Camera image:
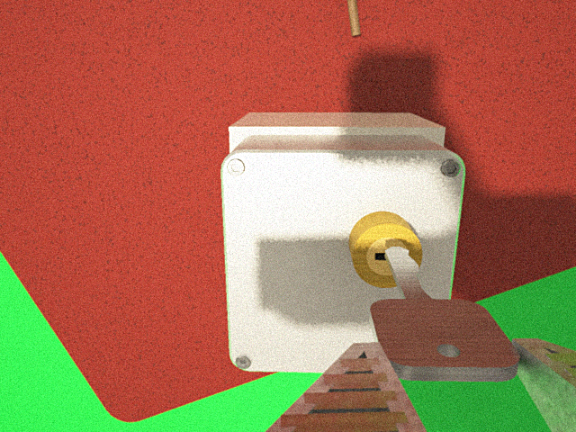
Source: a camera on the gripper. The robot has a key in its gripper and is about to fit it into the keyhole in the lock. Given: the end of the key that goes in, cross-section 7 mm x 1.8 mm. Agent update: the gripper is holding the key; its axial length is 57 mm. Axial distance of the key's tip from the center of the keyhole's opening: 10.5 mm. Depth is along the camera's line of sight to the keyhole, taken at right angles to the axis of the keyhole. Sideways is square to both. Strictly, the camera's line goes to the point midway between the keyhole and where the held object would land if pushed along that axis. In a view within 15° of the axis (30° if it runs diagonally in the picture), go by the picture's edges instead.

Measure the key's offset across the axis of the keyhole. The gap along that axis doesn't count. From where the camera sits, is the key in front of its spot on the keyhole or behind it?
in front

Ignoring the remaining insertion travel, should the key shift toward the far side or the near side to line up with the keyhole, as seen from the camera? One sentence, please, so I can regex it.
It should shift toward the far side.

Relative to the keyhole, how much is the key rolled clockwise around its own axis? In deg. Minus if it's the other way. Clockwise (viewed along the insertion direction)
-1

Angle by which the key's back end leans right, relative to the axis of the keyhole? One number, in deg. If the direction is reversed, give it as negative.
0

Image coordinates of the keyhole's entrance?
(387, 256)

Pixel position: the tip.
(395, 249)

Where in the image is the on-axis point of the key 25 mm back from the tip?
(414, 288)

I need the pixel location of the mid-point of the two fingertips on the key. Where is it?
(444, 351)

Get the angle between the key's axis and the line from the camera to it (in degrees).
24

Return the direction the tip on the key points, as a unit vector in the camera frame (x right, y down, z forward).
[0.04, -0.30, 0.95]

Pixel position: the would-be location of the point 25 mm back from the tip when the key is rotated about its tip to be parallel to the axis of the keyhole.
(414, 288)

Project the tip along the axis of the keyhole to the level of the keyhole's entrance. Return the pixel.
(389, 237)
